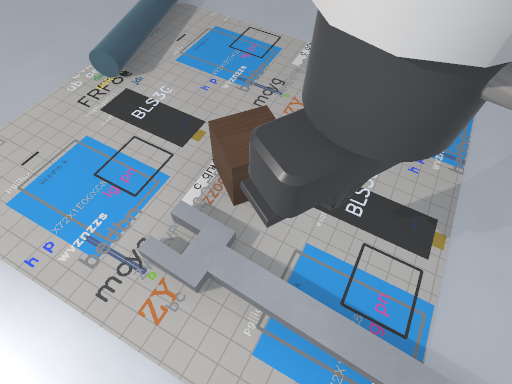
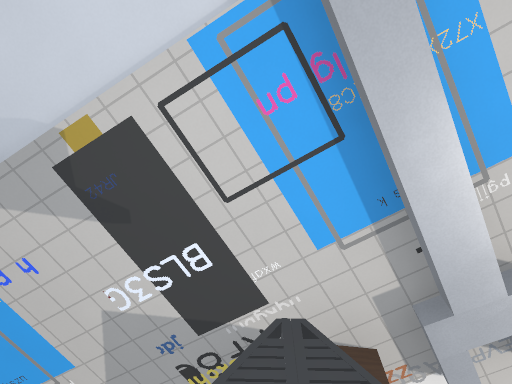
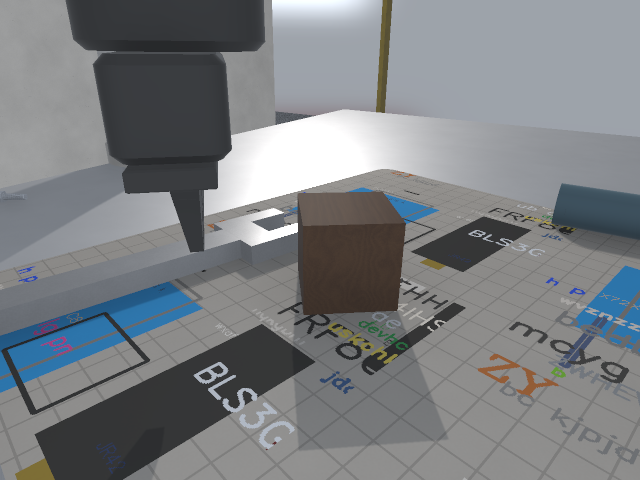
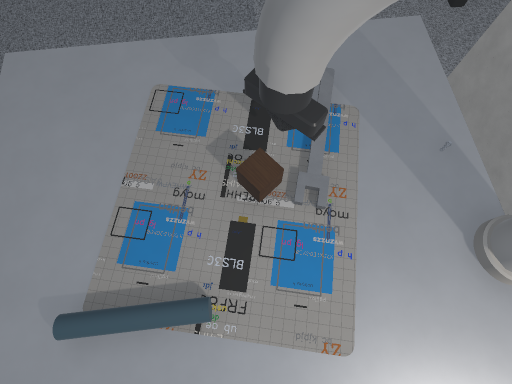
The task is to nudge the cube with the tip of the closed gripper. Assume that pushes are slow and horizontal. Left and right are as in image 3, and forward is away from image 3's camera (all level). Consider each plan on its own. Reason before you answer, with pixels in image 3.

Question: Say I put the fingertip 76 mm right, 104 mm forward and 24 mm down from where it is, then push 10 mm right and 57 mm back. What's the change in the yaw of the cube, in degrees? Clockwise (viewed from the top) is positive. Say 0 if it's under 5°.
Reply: Center of mass: [345, 249]
Path: [358, 215] to [384, 253]
Looking along the push, its line passes 24 mm left of the center of mass.
Pushing on the left turns it clockwise.
Answer: 48

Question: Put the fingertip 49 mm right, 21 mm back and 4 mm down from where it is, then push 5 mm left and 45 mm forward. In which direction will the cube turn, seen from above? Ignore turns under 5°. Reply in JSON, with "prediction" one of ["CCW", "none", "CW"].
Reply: Center of mass: [345, 249]
Path: [314, 282] to [305, 234]
Looking along the push, its line passes 20 mm left of the center of mass.
Pushing on the left turns it clockwise.
Answer: {"prediction": "CW"}
